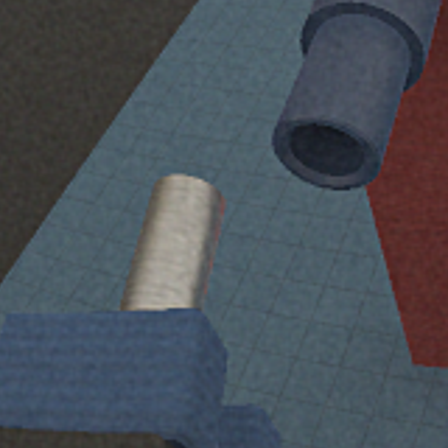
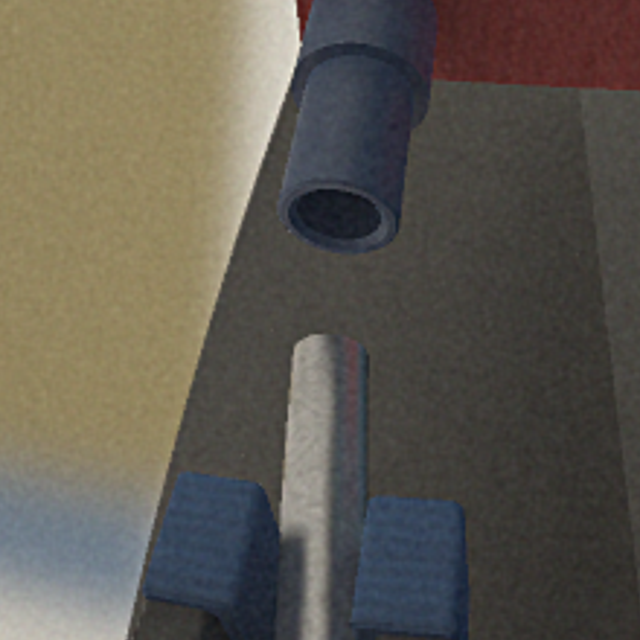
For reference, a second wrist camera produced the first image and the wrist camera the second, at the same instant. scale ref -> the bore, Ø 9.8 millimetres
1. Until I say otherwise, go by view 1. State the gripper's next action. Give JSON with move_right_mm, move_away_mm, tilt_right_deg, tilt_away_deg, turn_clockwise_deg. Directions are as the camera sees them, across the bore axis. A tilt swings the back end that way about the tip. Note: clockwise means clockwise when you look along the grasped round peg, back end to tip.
{"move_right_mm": 13.4, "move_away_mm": -6.1, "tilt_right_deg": -9, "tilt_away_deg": 0, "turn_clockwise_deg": 0}
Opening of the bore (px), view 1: [324, 156]
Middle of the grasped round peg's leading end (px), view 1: [189, 197]
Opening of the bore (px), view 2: [337, 220]
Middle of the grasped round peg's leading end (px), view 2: [331, 356]
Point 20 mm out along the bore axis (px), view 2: [314, 378]
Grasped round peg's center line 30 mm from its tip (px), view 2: [322, 588]
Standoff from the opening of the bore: 9.8 mm
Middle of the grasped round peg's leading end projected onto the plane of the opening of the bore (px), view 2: [340, 288]
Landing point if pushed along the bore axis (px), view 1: [216, 141]

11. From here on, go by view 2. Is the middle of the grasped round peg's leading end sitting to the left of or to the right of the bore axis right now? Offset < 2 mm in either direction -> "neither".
neither
